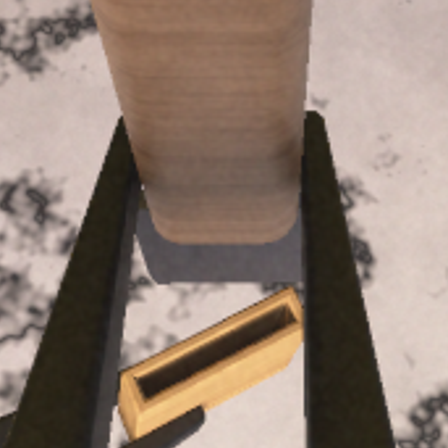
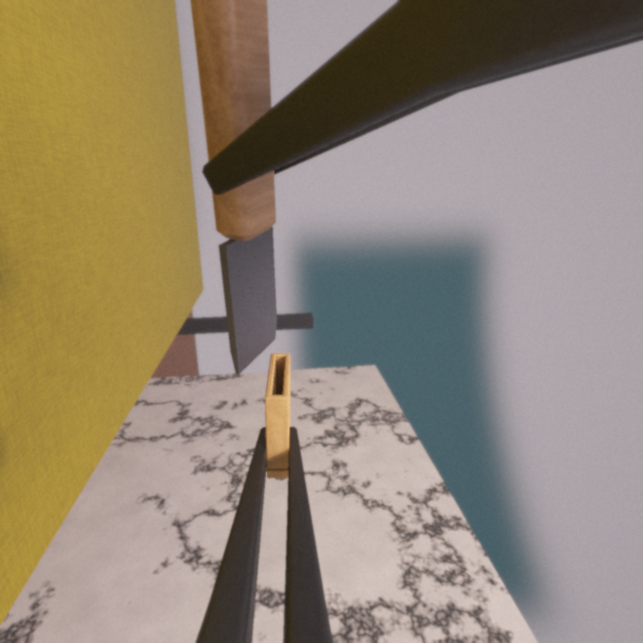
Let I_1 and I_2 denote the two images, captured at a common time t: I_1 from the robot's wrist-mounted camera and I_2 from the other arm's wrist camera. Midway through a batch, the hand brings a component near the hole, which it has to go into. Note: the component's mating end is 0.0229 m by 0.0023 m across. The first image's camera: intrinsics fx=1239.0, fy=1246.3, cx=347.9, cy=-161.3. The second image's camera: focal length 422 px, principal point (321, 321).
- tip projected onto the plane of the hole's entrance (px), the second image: (257, 364)
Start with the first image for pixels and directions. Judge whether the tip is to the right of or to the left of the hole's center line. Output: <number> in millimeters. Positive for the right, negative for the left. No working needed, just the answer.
1
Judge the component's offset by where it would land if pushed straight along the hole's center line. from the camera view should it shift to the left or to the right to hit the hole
to the left
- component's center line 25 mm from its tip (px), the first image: (228, 232)
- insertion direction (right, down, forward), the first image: [-0.17, 0.56, 0.81]
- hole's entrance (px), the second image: (278, 373)
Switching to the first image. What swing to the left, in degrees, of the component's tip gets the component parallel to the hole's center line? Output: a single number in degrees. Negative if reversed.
7
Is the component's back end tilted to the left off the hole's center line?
yes
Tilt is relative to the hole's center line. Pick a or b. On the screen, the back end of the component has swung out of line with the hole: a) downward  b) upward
a
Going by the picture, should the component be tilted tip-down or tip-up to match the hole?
tip-down
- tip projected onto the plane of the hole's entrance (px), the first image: (231, 285)
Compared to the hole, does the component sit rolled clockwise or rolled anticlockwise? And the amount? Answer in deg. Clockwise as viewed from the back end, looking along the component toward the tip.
27° clockwise
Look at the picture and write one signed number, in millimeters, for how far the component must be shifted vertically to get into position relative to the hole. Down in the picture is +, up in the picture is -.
+9 mm
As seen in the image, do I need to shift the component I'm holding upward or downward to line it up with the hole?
downward
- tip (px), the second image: (256, 355)
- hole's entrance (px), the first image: (218, 347)
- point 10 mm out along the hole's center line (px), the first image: (224, 331)
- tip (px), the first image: (233, 279)
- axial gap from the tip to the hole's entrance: 3 mm
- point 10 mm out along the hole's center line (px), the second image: (278, 343)
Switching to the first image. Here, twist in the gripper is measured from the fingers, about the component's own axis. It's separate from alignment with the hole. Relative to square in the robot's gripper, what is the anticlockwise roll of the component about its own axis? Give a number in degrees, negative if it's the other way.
0
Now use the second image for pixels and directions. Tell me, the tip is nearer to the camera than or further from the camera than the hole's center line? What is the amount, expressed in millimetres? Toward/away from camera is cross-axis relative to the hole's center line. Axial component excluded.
6 mm further
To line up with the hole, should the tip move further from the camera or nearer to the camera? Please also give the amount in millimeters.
6 mm nearer
